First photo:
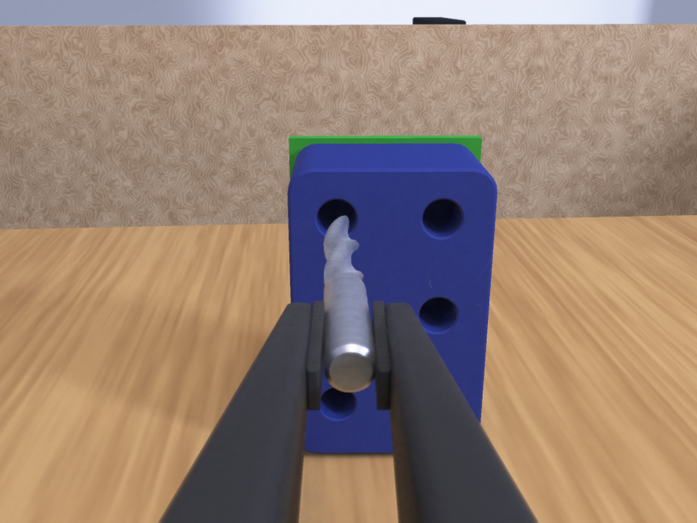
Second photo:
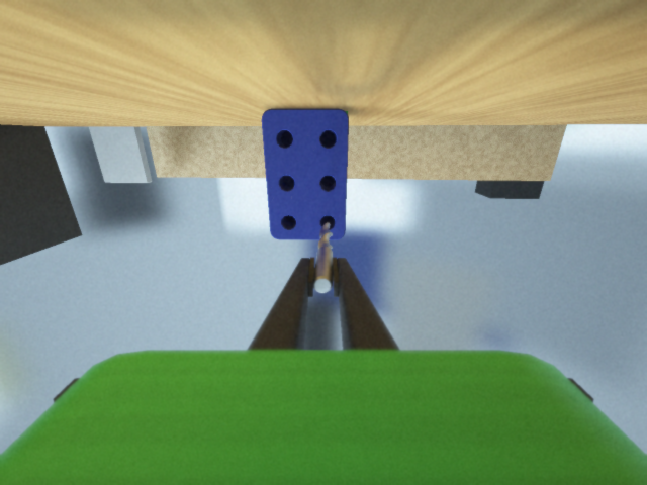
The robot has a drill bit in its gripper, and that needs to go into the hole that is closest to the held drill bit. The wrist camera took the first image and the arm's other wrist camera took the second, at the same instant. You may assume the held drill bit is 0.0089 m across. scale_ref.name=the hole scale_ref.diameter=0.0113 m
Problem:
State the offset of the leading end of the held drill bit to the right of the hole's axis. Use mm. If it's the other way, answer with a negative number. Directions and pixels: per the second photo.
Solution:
-1

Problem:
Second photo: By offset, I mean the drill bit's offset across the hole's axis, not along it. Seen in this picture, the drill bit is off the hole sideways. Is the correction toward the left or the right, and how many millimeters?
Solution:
Toward the right, 1 mm

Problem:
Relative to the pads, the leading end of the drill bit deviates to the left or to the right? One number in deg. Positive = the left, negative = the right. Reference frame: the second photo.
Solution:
-2

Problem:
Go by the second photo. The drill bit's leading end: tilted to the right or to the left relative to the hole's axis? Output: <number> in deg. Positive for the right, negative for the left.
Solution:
+1

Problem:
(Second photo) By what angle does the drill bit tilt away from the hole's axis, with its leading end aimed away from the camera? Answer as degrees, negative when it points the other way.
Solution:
-1

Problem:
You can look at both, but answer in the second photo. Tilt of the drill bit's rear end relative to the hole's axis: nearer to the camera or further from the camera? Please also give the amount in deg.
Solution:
1° further
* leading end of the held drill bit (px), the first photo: [340, 230]
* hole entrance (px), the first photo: [336, 219]
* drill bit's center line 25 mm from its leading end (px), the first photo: [342, 261]
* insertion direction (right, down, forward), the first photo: [-0.01, -0.34, 0.94]
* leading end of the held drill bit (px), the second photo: [326, 227]
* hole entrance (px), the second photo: [327, 222]
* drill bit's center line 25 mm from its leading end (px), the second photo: [325, 240]
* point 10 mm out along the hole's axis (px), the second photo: [327, 226]
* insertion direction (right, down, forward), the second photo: [0.01, -0.36, 0.93]
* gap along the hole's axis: 12 mm
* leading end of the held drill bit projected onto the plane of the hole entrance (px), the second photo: [326, 223]
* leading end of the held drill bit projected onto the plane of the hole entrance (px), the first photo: [340, 218]
